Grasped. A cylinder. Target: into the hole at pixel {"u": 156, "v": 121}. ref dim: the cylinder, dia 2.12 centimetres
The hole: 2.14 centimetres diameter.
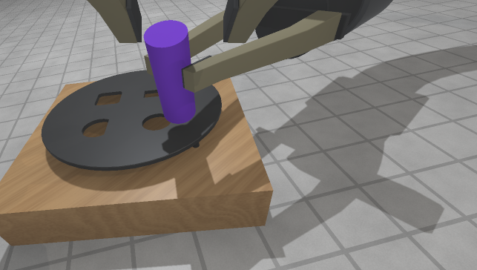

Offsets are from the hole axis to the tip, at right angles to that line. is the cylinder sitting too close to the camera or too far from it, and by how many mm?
too close to the camera, 10.6 mm
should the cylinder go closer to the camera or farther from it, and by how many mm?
farther from the camera, 10.6 mm
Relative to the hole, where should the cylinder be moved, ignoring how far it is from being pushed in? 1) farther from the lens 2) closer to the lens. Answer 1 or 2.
1
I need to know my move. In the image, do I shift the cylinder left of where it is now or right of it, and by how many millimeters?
Left of it, 16.6 mm
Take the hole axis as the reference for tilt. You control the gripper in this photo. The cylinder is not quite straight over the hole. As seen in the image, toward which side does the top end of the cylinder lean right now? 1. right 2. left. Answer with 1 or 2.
2
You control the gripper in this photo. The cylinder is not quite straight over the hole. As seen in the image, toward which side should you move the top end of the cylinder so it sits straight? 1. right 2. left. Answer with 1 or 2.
1
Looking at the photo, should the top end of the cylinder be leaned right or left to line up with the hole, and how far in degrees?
Right, 3°
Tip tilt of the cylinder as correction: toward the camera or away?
As correction, the tip should be tilted 16° toward the camera.
